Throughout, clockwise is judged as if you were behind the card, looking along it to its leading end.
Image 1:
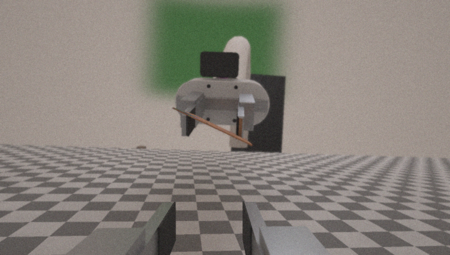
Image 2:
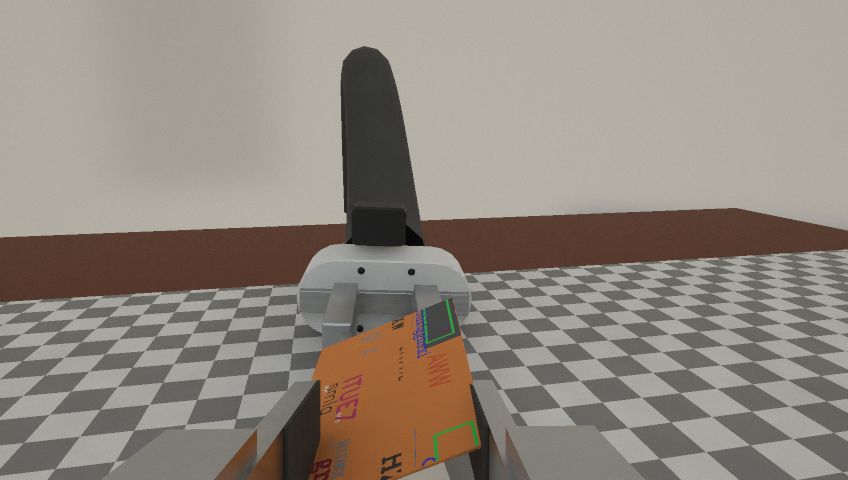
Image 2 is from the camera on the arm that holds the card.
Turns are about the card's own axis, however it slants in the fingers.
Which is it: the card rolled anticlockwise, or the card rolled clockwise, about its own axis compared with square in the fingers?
Anticlockwise
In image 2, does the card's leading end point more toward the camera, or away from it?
Away
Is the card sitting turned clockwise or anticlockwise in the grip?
Anticlockwise
